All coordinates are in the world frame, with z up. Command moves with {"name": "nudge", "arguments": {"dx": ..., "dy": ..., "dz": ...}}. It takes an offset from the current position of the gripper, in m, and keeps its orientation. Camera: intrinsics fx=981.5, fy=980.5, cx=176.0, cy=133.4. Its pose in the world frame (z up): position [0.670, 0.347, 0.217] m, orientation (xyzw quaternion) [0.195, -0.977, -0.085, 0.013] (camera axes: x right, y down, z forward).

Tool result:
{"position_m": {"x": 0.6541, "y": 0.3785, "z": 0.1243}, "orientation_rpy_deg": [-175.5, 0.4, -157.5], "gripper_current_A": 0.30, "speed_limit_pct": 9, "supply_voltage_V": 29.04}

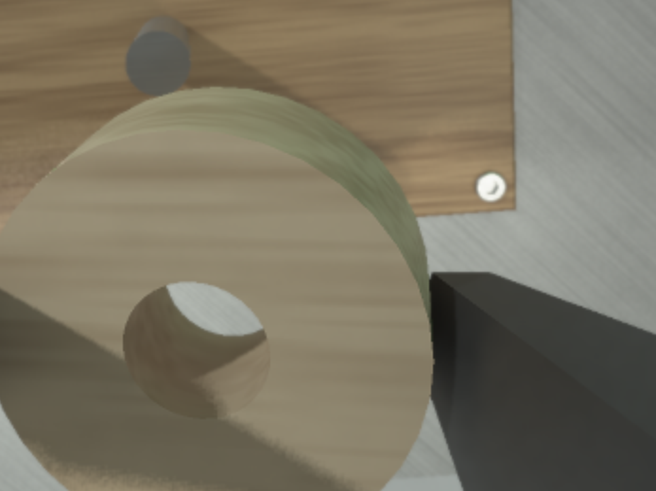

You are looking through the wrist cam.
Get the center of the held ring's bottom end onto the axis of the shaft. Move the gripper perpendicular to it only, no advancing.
{"name": "nudge", "arguments": {"dx": 0.0151, "dy": -0.0143, "dz": 0.0000}}
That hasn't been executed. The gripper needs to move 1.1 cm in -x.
{"name": "nudge", "arguments": {"dx": -0.0110, "dy": 0.0000, "dz": 0.0000}}
